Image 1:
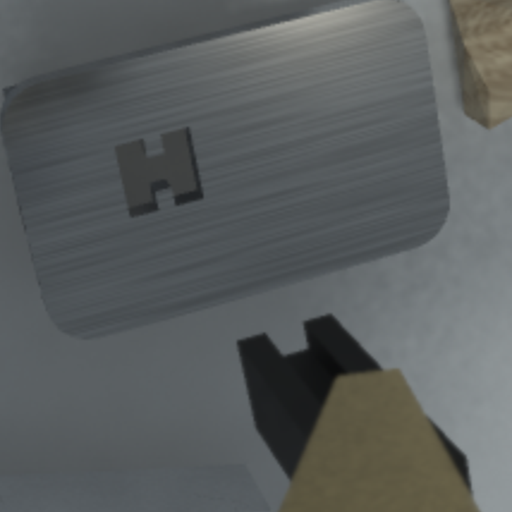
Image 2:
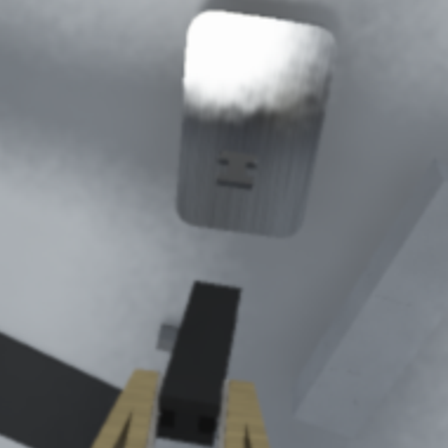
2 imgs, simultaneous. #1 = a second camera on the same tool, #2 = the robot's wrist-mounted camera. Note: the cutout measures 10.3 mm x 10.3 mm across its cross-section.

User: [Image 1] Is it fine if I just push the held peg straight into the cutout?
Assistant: No. Tilt the held peg's back end 2.7° toward the bottom of the picture, pivoting on its tip. Move the held peg 1 mm to the right. Then guide it straight in.
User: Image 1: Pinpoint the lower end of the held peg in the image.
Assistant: [293, 371]
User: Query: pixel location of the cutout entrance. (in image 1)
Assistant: [159, 172]
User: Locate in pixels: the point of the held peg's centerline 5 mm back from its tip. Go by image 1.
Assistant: [309, 392]
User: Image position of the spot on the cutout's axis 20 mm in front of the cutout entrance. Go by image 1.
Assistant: [194, 220]
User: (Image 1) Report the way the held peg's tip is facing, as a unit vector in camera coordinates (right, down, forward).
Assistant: [-0.29, -0.18, 0.94]
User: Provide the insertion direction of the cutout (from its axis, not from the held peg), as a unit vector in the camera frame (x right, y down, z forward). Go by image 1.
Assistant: [-0.30, -0.22, 0.93]
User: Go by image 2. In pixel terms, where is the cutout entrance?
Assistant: [236, 170]
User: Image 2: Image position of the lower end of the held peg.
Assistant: [215, 303]
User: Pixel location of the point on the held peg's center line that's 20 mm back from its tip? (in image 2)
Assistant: [198, 372]
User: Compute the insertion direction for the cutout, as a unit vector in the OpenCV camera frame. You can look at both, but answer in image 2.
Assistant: [0.07, -0.53, 0.85]
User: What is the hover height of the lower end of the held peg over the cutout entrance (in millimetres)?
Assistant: 63
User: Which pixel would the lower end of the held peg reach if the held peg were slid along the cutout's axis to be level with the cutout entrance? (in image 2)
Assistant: [236, 173]
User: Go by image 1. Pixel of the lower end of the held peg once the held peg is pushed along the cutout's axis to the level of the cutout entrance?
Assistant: [152, 174]
